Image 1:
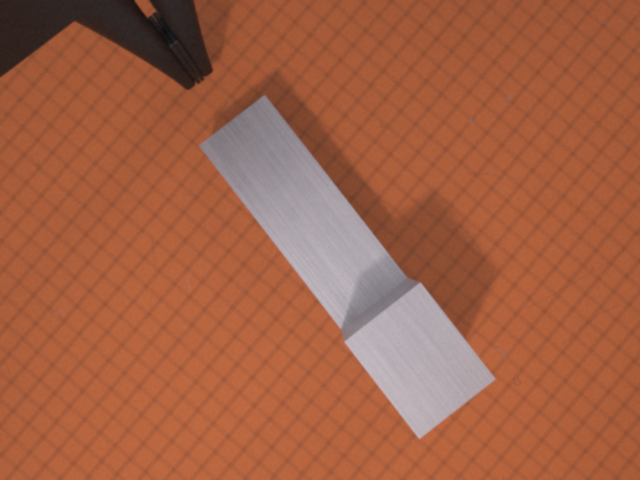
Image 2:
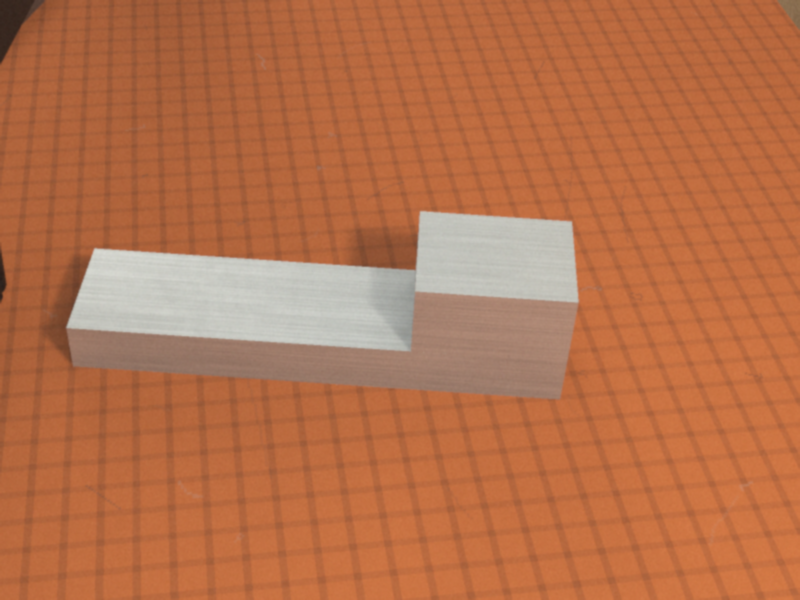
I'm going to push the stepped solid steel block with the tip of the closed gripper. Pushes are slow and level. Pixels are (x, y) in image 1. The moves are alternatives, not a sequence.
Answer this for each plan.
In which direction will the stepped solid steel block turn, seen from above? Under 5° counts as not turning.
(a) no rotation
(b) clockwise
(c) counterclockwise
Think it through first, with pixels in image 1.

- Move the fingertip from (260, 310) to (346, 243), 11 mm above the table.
Center of mass: (357, 281)
Looking along the push, its line passes 16 mm left of the center of mass.
Pushing on the left turns it clockwise.
Answer: b

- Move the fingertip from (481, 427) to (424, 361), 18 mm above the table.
Center of mass: (357, 281)
The line of the push goes through the center of mass.
That leaves almost no lever to turn it.
Answer: a

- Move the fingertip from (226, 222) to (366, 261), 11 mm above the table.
Center of mass: (357, 281)
Looking along the push, its line passes 10 mm left of the center of mass.
Pushing on the left turns it clockwise.
Answer: b

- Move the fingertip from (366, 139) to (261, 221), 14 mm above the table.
Center of mass: (357, 281)
Looking along the push, its line passes 49 mm right of the center of mass.
Pushing on the right turns it counterclockwise.
Answer: c

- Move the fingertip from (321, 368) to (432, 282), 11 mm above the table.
Center of mass: (357, 281)
Looking along the push, its line passes 22 mm right of the center of mass.
Pushing on the right turns it counterclockwise.
Answer: c
